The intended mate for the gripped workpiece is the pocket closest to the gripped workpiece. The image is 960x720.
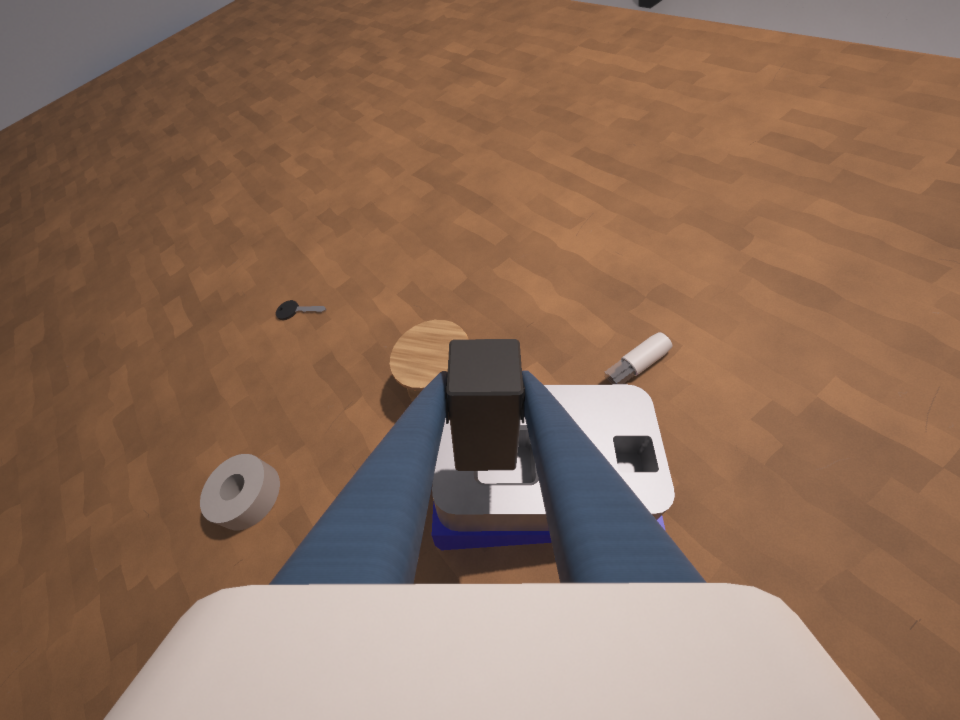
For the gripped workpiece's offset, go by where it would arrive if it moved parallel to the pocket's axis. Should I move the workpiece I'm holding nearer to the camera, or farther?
I should move it farther.

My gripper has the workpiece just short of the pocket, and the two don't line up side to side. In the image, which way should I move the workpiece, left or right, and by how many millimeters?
Right, 10 mm

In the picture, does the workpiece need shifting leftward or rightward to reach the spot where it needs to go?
It needs shifting rightward.

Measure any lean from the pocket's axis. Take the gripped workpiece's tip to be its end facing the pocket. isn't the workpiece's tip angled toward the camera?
yes

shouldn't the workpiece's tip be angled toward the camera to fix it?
no
